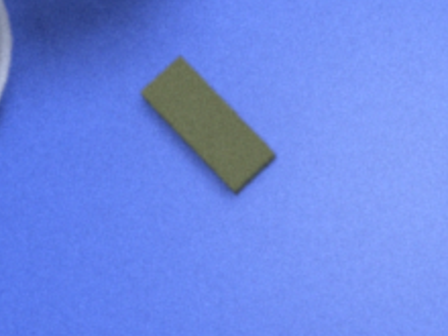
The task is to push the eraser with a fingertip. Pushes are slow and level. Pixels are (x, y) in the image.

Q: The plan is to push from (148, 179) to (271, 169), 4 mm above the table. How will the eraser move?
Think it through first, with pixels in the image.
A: In the image, it goes mostly right.
The center of mass is at (208, 125).
The push's line passes below the center of mass.
Pushing right, below the center of mass, turns it counterclockwise.
Answer: It slides, and turns counterclockwise by about 35° (seen from above).
